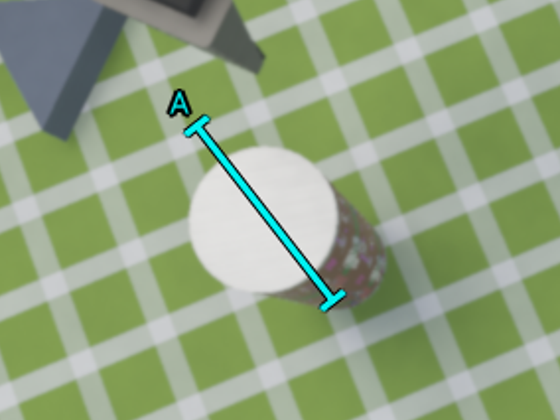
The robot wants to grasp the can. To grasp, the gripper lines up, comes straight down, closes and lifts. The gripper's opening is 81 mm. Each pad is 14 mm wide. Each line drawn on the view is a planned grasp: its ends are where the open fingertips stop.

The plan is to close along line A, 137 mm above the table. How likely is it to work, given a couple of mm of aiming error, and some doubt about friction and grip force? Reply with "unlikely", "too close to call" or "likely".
unlikely
